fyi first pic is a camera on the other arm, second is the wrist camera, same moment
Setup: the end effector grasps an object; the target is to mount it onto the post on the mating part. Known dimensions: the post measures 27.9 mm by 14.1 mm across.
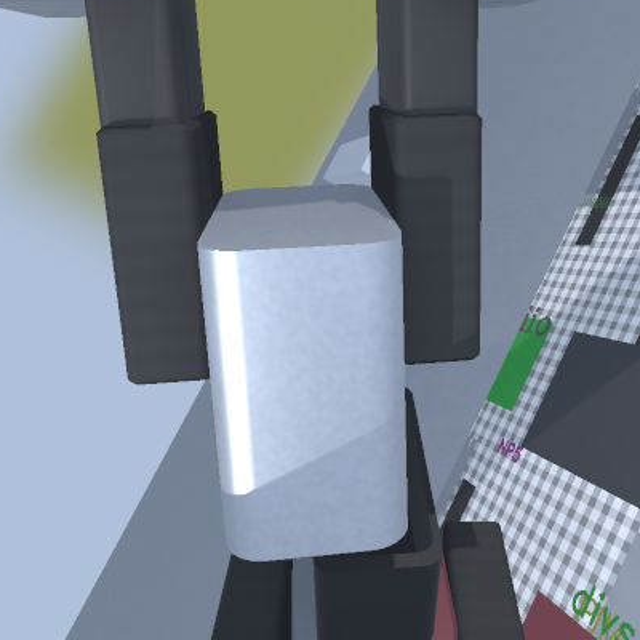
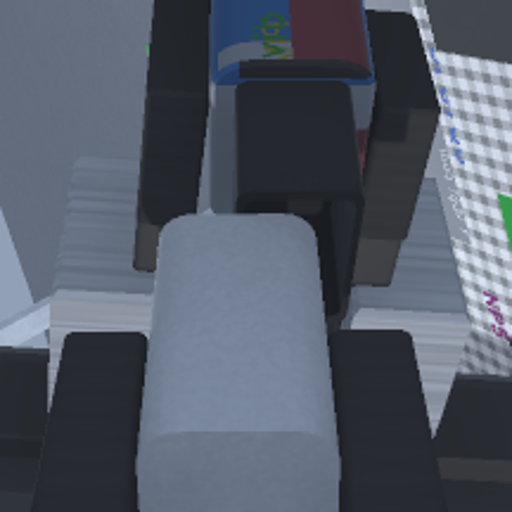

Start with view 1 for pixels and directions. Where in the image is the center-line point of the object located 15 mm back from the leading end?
(306,341)

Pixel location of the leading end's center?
(314,466)

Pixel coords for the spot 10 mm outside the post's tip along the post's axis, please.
(369,406)

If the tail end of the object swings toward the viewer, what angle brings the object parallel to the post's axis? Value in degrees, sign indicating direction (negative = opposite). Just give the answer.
18

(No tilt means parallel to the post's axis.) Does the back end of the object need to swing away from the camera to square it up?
No

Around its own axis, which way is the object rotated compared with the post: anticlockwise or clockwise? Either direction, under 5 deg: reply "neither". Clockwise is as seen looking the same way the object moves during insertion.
neither

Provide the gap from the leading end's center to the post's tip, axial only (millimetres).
5 mm

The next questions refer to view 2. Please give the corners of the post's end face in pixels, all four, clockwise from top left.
(236,190), (366,190), (345,323), (233,323)

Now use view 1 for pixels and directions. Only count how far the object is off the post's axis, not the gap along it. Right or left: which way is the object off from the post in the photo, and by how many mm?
Left, 6 mm

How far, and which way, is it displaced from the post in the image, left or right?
6 mm left

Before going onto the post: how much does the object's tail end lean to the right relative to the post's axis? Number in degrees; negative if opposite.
-2

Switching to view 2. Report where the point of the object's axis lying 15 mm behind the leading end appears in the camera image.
(239,429)

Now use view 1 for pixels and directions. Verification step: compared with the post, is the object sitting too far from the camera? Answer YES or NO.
NO

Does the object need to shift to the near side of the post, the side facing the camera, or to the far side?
far

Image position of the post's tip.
(368,465)

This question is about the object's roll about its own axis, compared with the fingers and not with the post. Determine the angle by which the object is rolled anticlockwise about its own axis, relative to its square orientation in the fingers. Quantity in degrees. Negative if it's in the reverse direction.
0

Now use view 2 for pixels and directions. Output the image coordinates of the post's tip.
(295,262)

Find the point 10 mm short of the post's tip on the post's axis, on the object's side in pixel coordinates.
(300,343)

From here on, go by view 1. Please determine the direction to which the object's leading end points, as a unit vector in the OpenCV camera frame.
[0.03, 0.97, 0.26]

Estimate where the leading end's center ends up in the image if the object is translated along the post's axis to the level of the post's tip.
(315,497)

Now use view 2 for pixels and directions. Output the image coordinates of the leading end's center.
(238,322)

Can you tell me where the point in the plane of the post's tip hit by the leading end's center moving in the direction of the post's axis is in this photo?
(238,281)
